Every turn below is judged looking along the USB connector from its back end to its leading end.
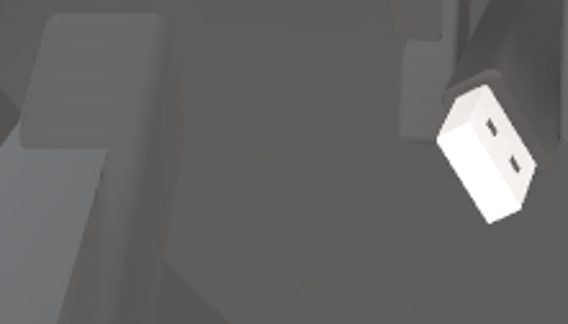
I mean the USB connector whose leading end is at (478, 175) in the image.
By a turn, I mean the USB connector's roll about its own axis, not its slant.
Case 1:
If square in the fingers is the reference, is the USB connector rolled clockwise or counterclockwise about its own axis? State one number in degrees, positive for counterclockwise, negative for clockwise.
-28
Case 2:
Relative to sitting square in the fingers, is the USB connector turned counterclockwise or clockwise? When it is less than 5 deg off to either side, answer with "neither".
clockwise
